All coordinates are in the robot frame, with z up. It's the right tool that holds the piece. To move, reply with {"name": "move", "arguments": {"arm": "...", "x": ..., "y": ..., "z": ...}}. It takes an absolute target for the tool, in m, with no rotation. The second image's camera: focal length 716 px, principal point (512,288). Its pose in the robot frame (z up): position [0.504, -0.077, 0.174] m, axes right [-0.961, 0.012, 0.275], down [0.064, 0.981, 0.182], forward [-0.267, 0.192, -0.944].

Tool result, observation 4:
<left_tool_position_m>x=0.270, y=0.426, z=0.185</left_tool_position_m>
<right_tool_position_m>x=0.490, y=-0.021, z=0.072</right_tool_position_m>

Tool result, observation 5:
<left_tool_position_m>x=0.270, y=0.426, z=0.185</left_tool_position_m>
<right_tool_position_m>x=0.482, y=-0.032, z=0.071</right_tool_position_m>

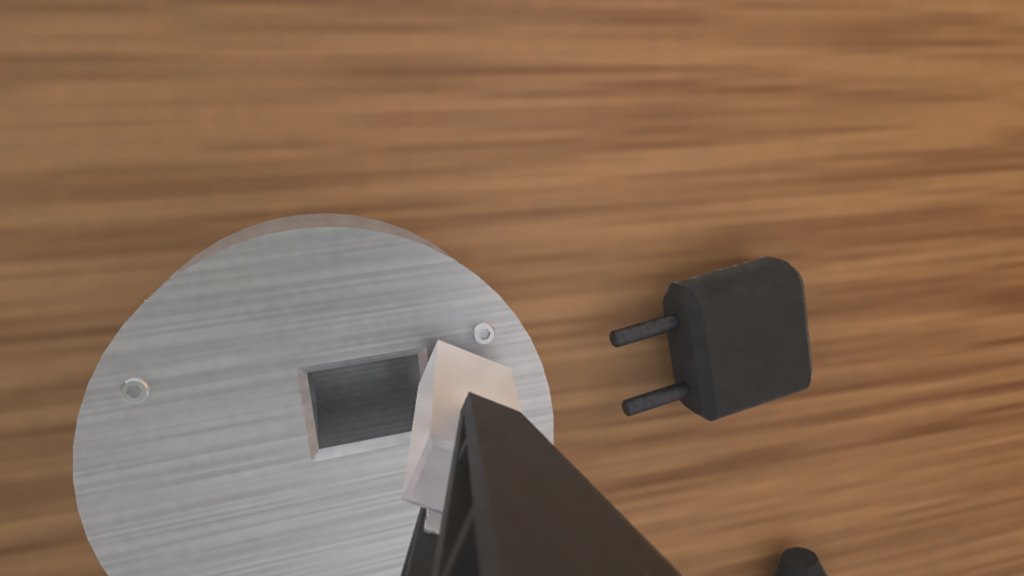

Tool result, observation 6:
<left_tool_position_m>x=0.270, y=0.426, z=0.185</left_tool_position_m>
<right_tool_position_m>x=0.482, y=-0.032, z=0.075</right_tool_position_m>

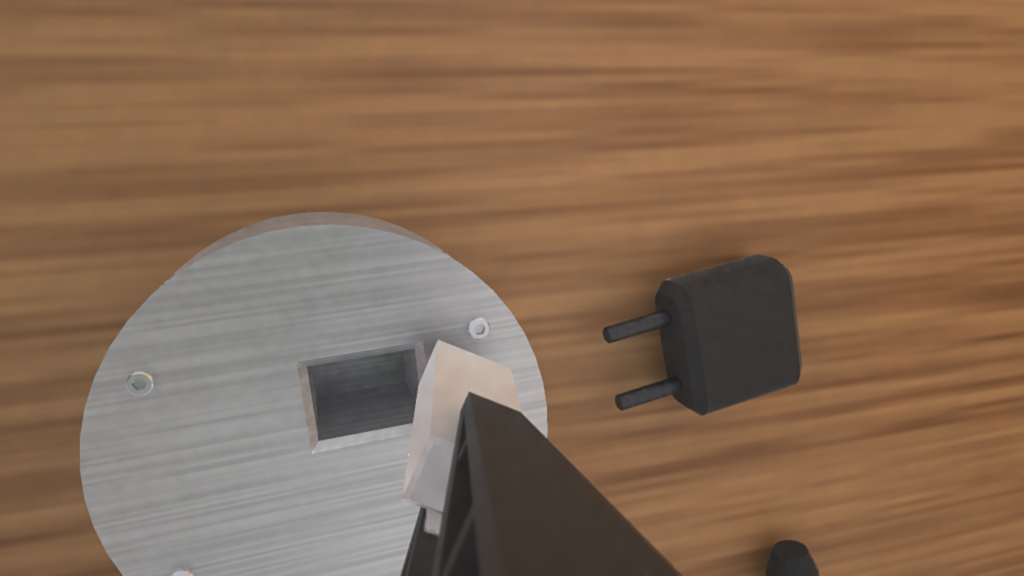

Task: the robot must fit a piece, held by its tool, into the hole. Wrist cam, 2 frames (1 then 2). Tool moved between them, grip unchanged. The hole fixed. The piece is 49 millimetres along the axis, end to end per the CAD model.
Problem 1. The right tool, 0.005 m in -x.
{"name": "move", "arguments": {"arm": "right", "x": 0.477, "y": -0.032, "z": 0.075}}
